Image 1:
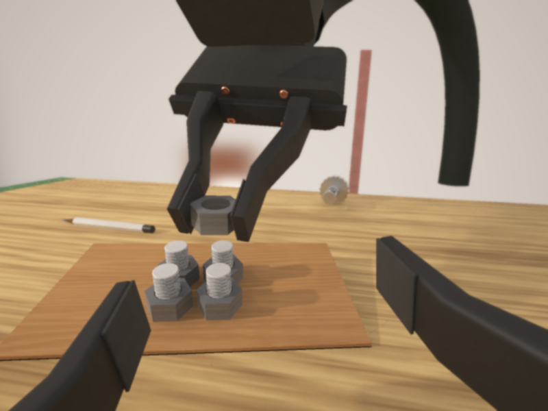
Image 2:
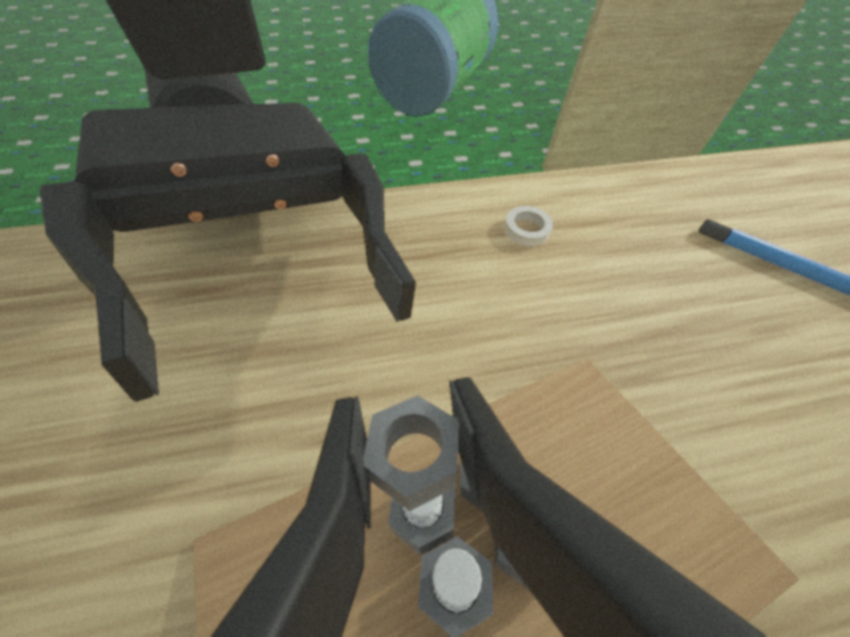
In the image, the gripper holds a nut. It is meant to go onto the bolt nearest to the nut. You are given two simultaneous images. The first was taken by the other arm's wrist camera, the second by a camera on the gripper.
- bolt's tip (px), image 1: (218, 269)
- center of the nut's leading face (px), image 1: (216, 224)
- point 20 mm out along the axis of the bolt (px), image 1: (217, 232)
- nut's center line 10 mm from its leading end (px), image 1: (215, 204)
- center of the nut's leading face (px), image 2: (415, 459)
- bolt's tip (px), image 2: (420, 492)
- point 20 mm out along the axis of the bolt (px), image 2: (416, 465)
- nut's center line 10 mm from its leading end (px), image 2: (412, 441)
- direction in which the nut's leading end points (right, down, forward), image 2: [0.04, 0.67, 0.74]
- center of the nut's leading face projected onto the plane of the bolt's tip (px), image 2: (420, 493)
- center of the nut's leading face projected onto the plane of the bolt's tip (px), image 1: (218, 269)
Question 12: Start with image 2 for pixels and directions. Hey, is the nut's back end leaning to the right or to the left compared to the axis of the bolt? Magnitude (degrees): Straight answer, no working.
0 deg
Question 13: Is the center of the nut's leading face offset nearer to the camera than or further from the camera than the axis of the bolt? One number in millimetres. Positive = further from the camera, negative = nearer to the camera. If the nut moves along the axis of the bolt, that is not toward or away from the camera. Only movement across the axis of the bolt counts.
0
